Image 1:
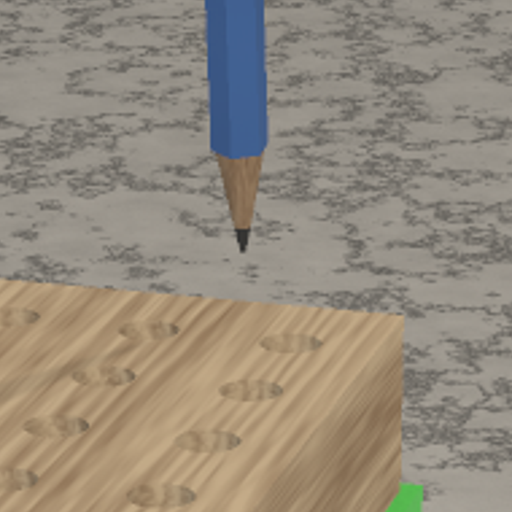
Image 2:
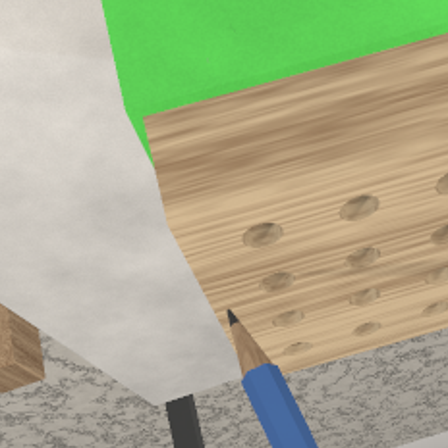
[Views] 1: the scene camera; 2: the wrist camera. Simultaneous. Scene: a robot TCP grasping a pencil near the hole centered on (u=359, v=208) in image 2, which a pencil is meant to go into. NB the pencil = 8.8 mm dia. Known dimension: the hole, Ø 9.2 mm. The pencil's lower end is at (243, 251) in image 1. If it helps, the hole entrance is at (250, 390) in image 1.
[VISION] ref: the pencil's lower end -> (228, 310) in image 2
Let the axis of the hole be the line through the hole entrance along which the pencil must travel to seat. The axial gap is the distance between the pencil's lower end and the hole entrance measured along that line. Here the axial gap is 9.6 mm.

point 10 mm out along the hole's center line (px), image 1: (250, 323)
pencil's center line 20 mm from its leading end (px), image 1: (239, 131)
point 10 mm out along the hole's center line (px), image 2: (372, 246)
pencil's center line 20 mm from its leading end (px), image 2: (263, 383)
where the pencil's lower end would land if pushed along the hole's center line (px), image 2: (219, 274)
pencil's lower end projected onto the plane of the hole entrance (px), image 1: (242, 312)
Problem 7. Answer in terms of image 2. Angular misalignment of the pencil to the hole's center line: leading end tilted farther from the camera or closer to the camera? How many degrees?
1 degree farther
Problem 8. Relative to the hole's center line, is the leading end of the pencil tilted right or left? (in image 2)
left
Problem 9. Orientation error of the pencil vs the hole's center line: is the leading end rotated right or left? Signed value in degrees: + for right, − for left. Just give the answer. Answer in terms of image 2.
-10
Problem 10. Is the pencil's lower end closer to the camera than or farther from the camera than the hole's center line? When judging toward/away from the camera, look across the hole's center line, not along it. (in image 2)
farther
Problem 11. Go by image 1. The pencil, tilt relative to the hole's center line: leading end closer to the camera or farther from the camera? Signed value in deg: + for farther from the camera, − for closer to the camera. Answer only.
+10
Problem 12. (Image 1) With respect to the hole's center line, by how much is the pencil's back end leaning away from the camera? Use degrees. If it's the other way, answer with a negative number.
-10
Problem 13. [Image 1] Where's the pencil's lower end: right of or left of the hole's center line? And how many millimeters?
1.1 mm left
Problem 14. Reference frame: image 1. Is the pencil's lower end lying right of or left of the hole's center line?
left
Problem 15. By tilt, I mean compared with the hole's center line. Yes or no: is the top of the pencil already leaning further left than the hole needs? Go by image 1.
yes
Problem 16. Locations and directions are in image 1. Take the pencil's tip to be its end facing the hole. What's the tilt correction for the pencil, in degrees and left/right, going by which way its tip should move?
2° left
